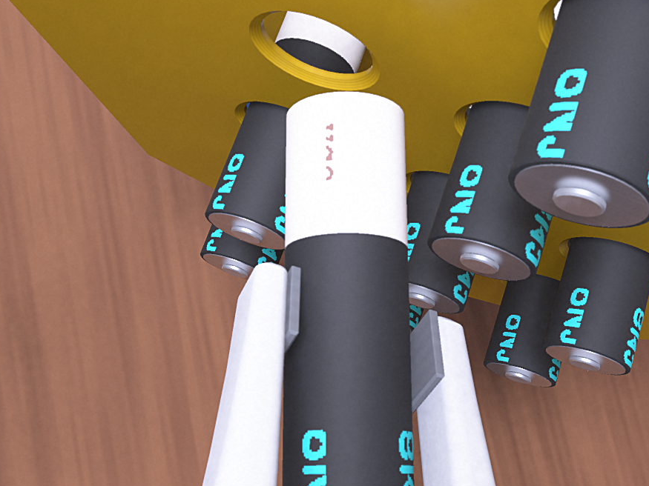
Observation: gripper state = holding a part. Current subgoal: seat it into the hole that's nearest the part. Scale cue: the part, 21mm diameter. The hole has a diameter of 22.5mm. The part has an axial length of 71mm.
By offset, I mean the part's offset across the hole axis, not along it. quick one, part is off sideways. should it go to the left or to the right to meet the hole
to the left
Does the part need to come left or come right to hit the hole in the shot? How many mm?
Left, 9 mm
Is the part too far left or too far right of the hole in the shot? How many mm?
Right, 9 mm
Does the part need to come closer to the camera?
No.
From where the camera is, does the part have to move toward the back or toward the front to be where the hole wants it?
back
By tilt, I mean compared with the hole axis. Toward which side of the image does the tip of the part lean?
Left
